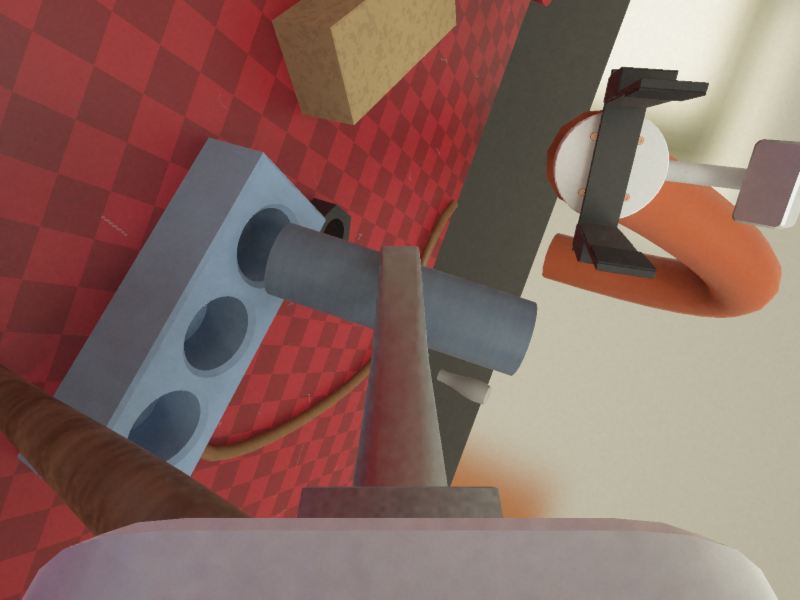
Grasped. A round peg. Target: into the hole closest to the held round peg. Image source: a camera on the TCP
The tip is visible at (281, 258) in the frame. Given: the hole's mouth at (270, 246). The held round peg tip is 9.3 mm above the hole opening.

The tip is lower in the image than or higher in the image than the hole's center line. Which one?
Lower

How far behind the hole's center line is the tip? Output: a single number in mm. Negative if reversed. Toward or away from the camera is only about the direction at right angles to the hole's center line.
-3.4

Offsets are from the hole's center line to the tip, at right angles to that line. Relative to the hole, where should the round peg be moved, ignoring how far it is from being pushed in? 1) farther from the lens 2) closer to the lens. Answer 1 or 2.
1

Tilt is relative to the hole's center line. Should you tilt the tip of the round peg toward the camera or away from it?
away
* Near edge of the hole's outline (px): (244, 236)
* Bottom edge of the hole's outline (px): (256, 282)
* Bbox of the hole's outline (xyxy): [240, 209, 296, 283]
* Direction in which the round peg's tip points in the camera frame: [-0.95, -0.31, 0.06]
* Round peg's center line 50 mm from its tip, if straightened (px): (406, 306)
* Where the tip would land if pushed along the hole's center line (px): (261, 251)
